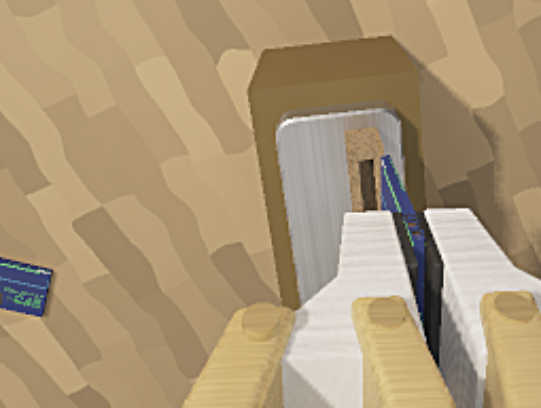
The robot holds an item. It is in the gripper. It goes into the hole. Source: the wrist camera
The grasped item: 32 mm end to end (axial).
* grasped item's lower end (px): [384, 204]
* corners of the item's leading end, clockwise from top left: [380, 155], [389, 155], [389, 252], [380, 252]
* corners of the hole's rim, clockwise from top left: [359, 161], [373, 160], [381, 246], [368, 247]
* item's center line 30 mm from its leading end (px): [415, 296]
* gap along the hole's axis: 14.5 mm
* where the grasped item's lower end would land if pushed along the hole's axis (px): [376, 173]
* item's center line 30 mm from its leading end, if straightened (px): [411, 306]

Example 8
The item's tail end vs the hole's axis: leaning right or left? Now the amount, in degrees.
right, 2°

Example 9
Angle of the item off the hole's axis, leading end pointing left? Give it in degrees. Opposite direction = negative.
2

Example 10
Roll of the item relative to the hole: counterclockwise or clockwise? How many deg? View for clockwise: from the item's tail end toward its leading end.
clockwise, 5°

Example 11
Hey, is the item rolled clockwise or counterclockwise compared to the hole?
clockwise

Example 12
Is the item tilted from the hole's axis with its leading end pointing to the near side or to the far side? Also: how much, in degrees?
far side, 3°

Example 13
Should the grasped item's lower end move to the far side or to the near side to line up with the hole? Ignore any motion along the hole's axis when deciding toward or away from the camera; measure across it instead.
far side
